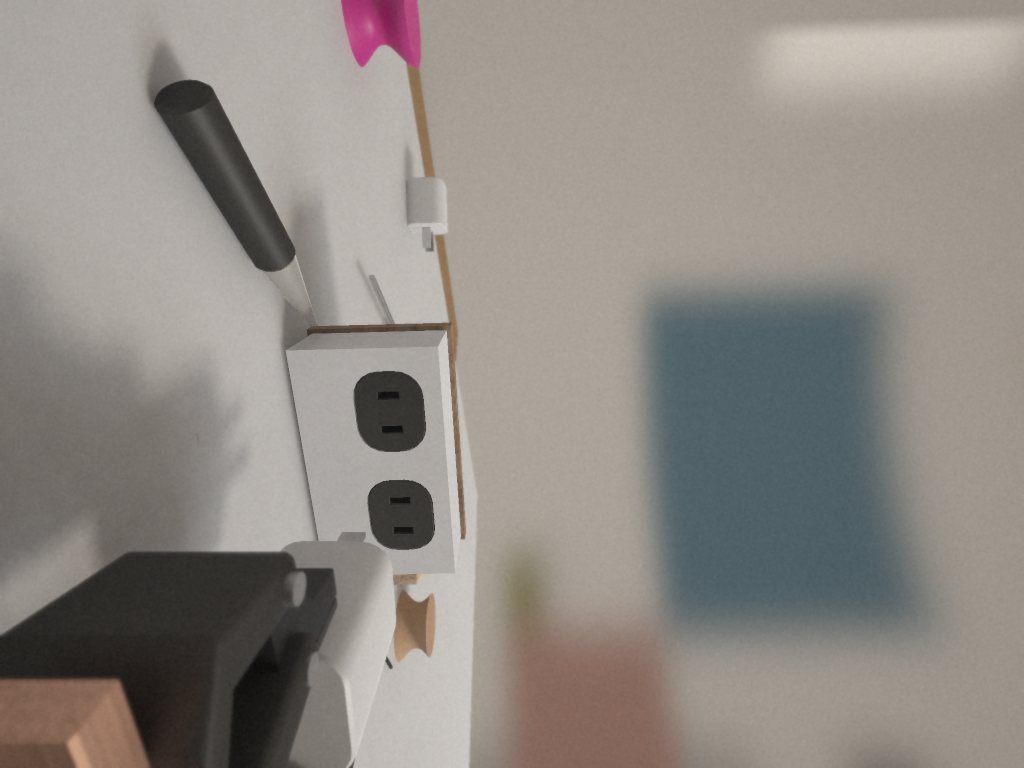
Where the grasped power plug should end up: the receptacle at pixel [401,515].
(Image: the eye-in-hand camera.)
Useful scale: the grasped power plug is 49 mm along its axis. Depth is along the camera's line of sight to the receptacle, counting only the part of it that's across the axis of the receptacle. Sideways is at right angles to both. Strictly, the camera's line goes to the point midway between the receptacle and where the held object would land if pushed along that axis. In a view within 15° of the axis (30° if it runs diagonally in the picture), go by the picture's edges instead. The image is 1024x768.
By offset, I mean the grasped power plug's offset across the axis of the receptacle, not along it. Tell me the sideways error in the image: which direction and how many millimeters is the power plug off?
Left, 8.6 mm
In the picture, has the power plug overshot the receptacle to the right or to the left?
It has overshot to the left.
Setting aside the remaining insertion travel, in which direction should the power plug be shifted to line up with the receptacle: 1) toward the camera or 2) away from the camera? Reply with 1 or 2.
2
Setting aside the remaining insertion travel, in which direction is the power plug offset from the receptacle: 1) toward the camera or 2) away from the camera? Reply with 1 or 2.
1
